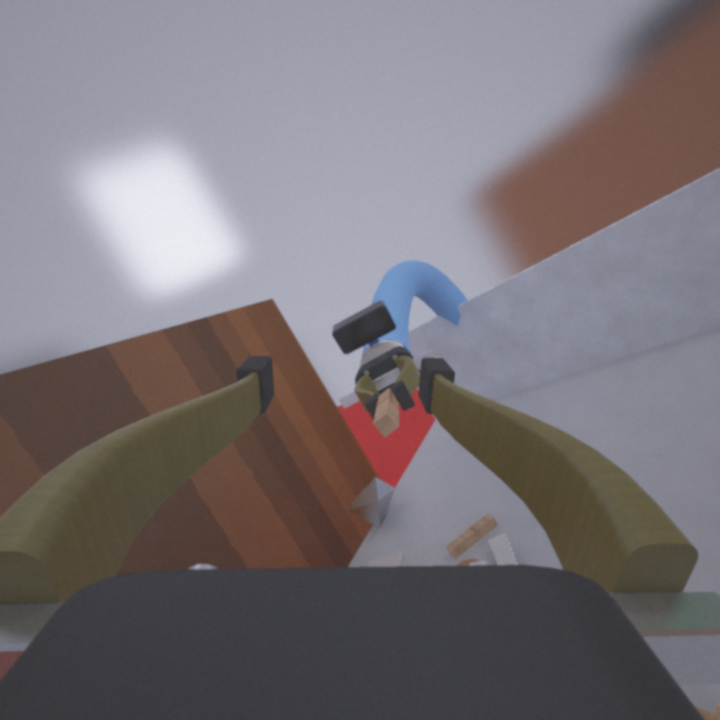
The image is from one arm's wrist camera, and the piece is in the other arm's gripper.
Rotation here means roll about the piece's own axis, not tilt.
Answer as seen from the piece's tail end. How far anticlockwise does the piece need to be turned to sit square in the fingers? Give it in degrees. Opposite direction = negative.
11
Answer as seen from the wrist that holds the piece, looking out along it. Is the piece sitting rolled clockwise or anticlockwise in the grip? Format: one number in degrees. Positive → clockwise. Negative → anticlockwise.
11
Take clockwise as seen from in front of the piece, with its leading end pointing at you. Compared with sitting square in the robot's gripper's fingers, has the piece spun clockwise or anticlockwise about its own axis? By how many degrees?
11° anticlockwise
